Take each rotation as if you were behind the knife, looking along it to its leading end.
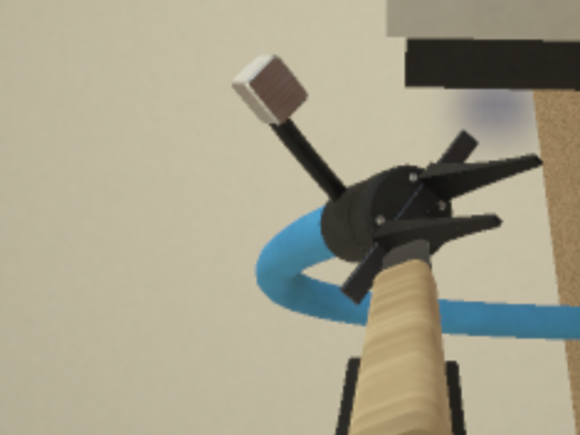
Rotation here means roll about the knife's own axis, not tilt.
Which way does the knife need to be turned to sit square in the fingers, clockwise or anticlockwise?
clockwise
